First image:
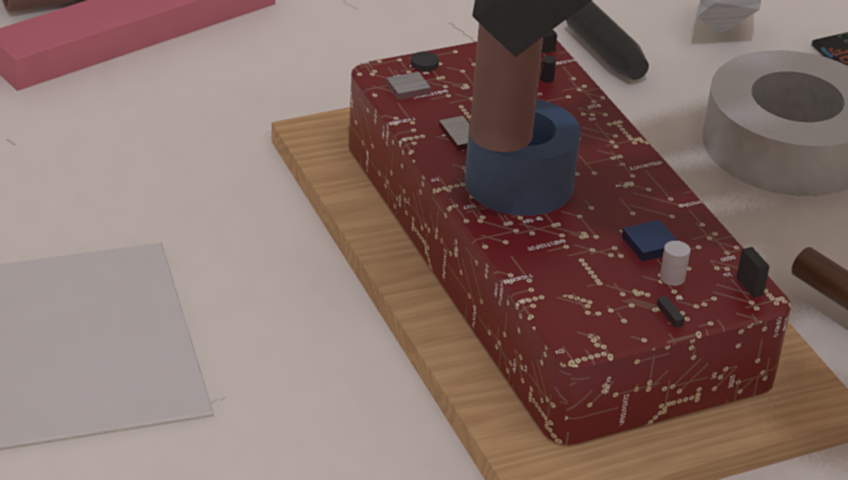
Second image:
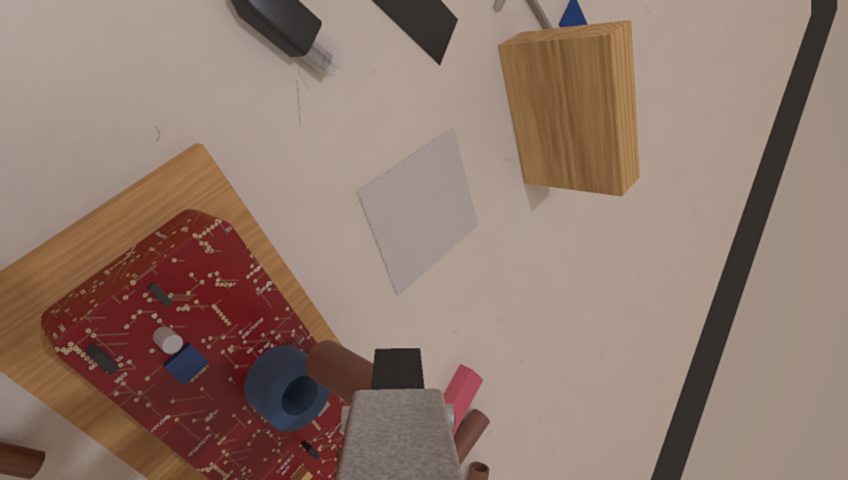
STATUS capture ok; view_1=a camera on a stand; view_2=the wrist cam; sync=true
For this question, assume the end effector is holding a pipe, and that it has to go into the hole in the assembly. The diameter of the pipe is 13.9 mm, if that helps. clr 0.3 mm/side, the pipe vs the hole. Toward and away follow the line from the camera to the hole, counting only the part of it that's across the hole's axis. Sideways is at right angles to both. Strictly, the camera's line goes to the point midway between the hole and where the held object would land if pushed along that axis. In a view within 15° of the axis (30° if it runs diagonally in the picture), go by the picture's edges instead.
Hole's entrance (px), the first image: [524, 127]
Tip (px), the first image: [501, 133]
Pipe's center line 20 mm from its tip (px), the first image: [508, 57]
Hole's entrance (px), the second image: [300, 395]
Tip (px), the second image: [323, 359]
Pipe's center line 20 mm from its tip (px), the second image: [360, 382]
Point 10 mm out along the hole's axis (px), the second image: [316, 407]
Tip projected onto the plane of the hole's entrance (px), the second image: [310, 351]
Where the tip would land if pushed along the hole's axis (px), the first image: [498, 162]
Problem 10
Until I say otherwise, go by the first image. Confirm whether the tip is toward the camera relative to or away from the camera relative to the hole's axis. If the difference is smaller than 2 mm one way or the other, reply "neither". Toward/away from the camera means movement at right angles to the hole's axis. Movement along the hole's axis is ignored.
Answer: Toward
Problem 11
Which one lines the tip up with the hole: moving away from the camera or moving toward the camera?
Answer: Away
